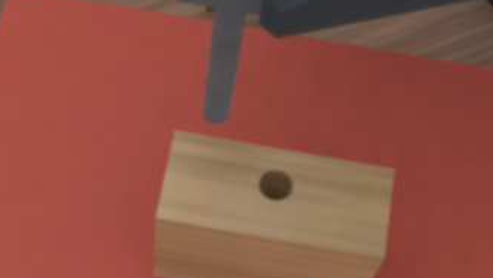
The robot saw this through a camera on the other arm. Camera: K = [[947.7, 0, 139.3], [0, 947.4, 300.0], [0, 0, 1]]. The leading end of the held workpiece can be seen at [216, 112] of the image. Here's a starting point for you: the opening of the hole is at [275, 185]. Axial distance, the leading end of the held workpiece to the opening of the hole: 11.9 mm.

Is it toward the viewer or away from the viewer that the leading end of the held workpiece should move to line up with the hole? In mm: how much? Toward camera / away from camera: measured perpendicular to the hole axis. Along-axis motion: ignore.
7.2 mm toward

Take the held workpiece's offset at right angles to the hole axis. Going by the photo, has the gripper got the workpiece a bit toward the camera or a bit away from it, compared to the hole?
A bit away from the camera, 7.2 mm.

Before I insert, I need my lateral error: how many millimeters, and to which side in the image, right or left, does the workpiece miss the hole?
15.4 mm, left

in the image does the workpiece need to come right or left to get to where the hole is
right
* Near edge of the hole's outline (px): [272, 200]
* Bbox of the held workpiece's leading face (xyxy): [202, 101, 229, 124]
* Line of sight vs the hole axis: 29.9°
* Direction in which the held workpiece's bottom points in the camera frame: [0.00, 0.37, 0.93]
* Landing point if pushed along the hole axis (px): [211, 143]
